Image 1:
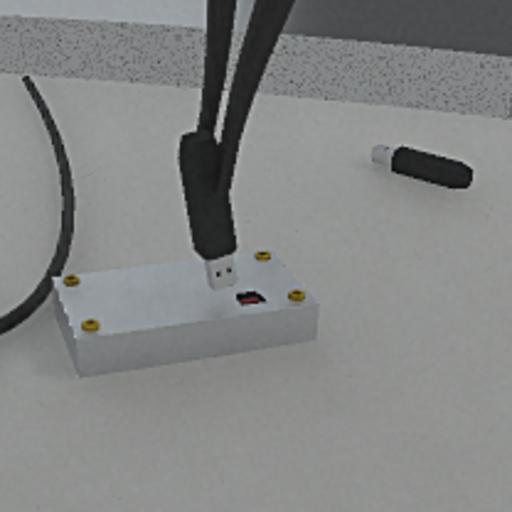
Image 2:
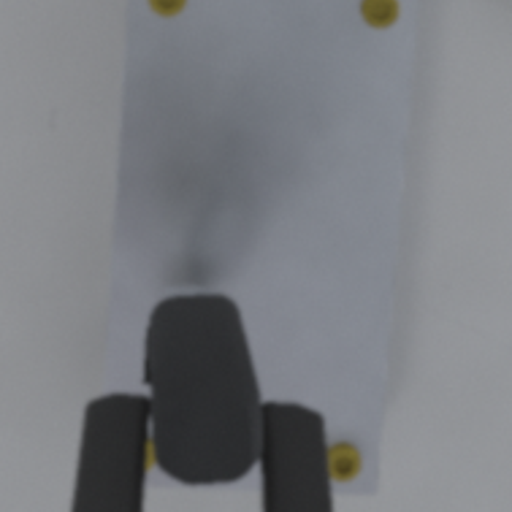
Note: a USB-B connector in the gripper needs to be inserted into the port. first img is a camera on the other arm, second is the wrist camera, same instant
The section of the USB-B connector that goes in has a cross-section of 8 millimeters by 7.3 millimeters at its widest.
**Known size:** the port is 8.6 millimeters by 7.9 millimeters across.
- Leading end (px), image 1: [221, 282]
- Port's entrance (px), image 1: [249, 297]
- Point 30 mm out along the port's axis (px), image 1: [254, 210]
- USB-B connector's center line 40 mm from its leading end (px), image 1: [202, 166]
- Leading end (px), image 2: [192, 315]
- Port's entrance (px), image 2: [172, 357]
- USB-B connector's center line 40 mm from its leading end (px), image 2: [205, 411]
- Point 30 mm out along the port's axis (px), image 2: [173, 473]
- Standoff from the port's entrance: 0.0056 m
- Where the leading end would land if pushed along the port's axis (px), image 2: [191, 297]
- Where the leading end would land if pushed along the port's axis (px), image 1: [220, 298]

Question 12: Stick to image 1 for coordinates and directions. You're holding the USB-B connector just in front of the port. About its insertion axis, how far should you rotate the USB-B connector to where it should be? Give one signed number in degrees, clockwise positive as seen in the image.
+6°

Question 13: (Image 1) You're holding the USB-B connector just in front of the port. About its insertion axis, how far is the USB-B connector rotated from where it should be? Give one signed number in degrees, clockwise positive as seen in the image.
-6°

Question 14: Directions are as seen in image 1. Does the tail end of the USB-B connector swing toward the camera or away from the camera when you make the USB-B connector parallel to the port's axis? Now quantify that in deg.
Away, 3°

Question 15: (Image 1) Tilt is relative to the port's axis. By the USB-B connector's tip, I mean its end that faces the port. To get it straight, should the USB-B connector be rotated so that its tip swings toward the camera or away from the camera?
Toward the camera

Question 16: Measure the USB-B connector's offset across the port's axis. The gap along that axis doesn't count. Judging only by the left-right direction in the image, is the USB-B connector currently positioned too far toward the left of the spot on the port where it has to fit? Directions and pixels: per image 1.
Yes

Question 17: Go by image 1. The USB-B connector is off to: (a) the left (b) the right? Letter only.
a

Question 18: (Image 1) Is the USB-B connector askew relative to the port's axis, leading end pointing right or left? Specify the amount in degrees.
Right, 10°

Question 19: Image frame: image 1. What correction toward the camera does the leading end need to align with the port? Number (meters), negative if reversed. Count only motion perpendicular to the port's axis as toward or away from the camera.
-0.0012

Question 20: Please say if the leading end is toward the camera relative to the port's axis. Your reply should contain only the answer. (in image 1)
Yes

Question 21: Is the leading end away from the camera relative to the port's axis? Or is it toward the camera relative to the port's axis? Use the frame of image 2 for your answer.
Toward

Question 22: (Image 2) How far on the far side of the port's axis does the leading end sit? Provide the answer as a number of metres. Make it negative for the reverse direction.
-0.0087
